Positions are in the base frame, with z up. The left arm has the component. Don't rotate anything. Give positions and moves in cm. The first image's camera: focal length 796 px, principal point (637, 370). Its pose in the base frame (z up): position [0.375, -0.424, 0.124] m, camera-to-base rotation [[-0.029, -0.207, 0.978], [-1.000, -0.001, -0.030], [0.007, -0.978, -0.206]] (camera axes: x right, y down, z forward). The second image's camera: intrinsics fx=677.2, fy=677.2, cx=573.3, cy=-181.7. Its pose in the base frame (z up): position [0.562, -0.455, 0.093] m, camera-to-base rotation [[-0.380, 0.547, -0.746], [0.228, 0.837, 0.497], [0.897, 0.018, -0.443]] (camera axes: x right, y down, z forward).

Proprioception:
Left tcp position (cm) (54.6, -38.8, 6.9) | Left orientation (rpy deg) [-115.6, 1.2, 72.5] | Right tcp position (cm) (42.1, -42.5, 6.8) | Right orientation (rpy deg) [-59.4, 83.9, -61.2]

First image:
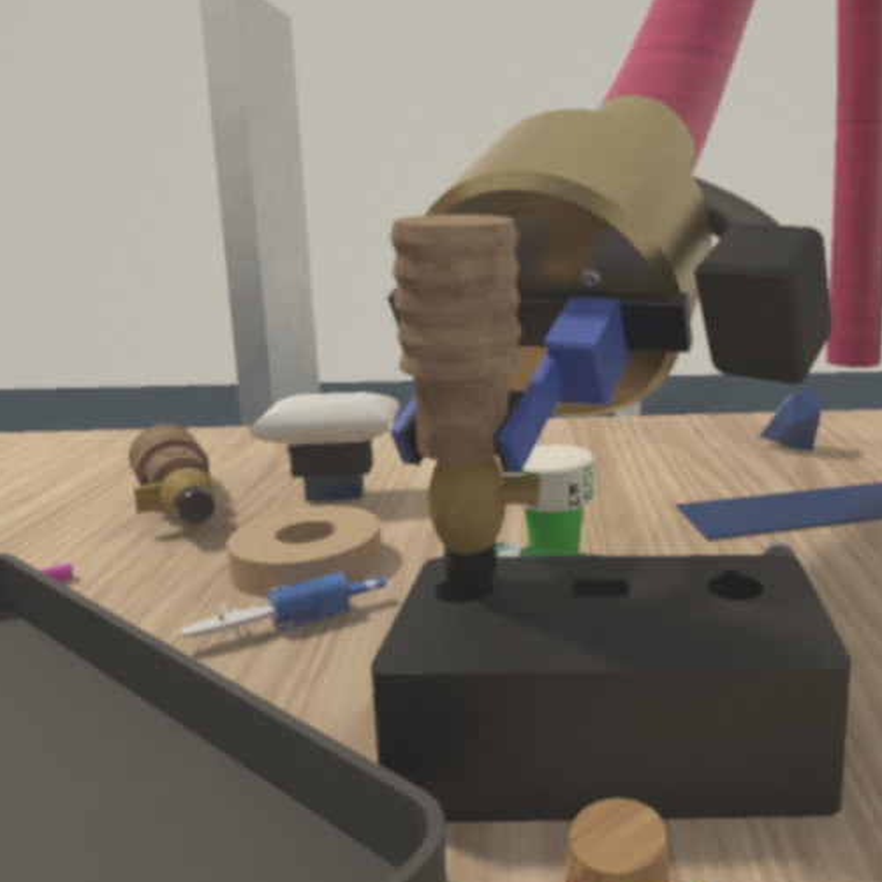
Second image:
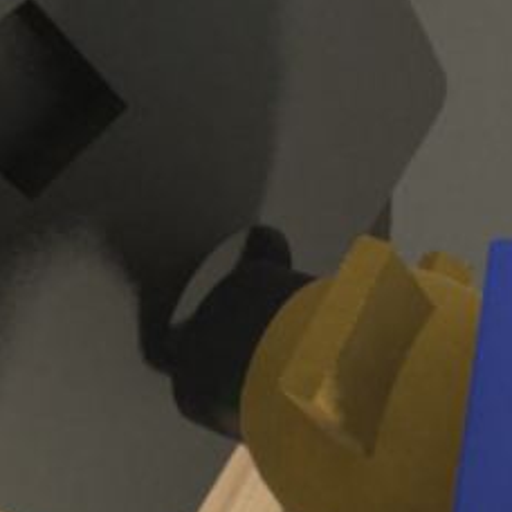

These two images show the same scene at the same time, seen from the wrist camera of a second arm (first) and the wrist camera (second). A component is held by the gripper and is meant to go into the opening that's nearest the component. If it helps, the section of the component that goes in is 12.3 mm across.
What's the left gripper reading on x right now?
54.6
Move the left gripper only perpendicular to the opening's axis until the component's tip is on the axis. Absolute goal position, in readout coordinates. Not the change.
(54.4, -38.7, 6.9)
